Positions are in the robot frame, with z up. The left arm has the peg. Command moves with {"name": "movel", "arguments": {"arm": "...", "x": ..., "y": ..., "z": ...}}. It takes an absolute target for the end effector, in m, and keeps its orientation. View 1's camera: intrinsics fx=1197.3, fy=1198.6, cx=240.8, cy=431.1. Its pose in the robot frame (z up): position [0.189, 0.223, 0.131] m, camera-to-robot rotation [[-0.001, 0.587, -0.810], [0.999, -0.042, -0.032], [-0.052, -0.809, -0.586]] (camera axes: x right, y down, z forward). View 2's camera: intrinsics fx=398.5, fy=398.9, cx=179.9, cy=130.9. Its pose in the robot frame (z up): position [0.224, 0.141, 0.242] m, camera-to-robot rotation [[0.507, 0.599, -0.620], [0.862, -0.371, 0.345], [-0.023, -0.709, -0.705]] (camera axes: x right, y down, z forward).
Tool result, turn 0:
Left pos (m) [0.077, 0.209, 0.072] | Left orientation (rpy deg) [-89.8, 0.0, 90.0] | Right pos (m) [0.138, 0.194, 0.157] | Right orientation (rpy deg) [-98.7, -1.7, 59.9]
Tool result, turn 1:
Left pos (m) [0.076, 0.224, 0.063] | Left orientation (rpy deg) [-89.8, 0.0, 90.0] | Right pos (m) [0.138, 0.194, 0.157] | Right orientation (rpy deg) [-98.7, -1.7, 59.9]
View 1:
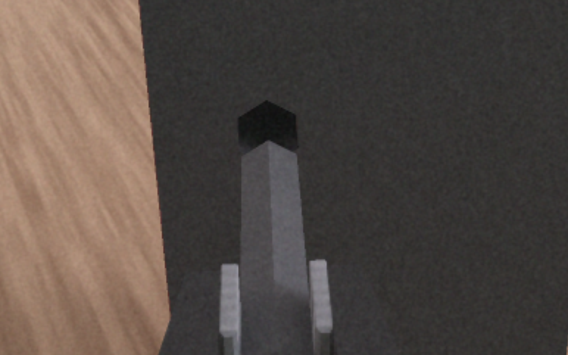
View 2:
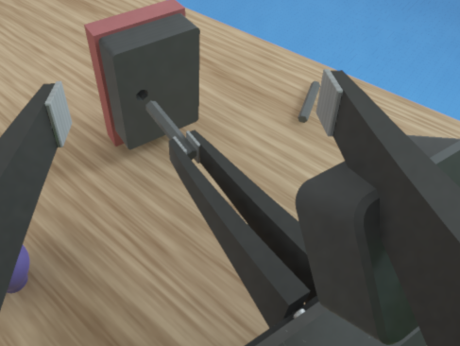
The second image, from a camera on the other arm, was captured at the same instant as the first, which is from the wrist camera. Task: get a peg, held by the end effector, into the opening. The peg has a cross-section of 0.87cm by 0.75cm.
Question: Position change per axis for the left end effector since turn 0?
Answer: [-0.001, 0.015, -0.009]
